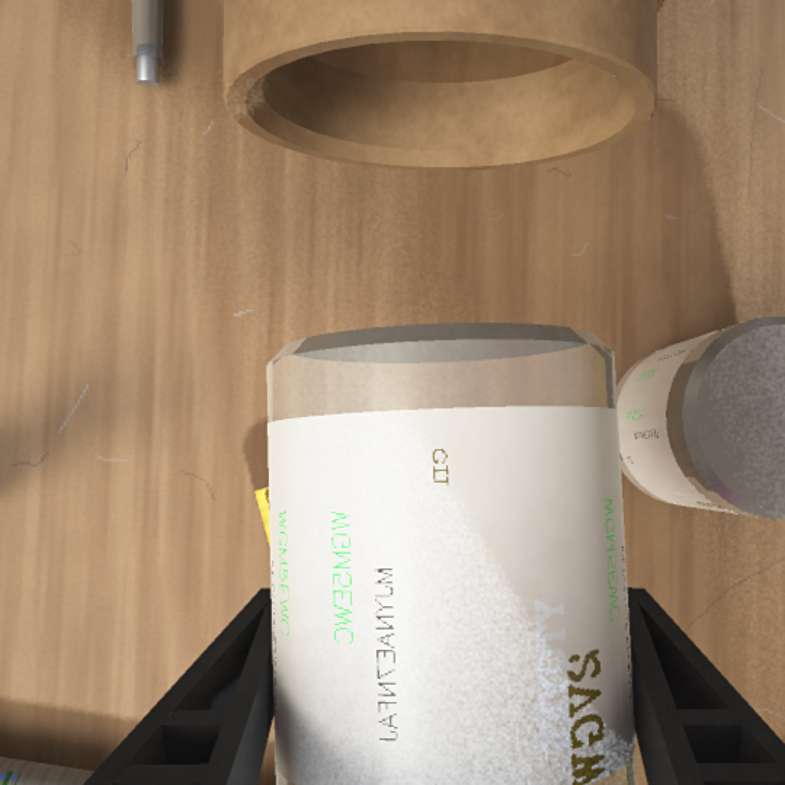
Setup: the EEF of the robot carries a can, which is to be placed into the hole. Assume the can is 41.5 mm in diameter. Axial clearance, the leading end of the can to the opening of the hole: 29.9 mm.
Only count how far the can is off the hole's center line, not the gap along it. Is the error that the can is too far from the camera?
No
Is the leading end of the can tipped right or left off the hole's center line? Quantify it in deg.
left, 2.3°
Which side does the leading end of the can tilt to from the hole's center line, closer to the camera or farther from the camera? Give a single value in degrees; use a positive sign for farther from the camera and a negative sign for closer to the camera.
2.4
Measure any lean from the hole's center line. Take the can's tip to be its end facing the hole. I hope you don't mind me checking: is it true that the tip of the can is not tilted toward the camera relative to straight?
Yes
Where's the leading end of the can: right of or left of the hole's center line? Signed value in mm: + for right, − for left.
0
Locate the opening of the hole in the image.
[441, 116]
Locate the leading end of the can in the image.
[440, 345]
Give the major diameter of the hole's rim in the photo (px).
357 px
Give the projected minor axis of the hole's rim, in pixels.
115 px
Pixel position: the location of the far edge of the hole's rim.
[441, 163]
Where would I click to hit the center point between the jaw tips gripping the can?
[452, 609]
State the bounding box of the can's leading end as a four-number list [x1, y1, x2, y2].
[284, 322, 595, 363]
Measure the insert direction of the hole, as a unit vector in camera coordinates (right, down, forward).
[0.00, -1.00, 0.04]
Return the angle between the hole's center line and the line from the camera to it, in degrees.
72.1°
